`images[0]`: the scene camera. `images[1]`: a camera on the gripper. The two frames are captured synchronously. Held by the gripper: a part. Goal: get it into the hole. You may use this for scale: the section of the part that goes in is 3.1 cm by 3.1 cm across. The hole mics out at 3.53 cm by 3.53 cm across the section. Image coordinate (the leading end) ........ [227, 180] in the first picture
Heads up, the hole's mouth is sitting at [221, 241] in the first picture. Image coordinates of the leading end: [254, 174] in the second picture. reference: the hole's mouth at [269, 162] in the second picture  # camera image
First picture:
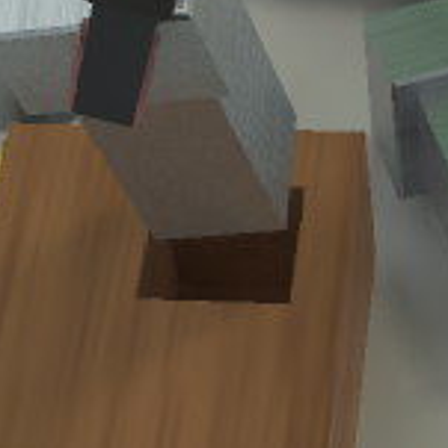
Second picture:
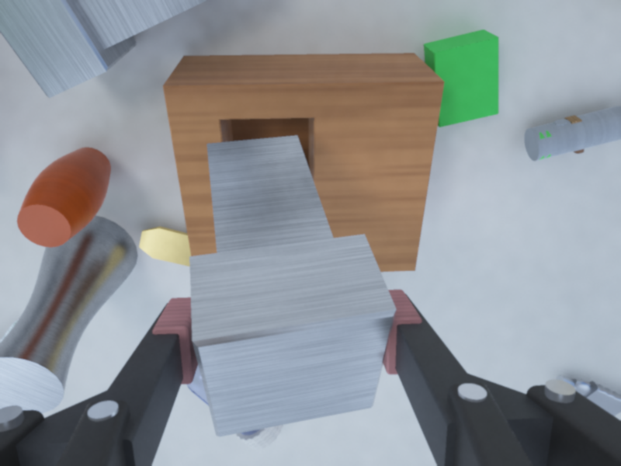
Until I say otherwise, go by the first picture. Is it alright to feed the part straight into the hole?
No. Tilt the part's rear end 11.9 degrees to the right and 5.8 degrees away from the viewer, pivoting on its leading end. Move the part 3.7 mm to the left and 4.2 mm toward the viewer. Then slide it straight in.
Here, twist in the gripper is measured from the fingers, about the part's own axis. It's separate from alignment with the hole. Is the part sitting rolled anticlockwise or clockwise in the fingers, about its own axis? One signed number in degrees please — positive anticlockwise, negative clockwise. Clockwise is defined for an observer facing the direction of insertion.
-0.8
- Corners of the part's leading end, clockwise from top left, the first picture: [175, 134], [292, 123], [282, 228], [162, 238]
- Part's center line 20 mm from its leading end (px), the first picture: [200, 130]
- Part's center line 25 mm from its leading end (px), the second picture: [264, 219]
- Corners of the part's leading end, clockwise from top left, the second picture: [210, 144], [293, 136], [293, 200], [219, 208]
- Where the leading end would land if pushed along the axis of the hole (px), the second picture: [256, 156]
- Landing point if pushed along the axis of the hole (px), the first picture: [235, 225]
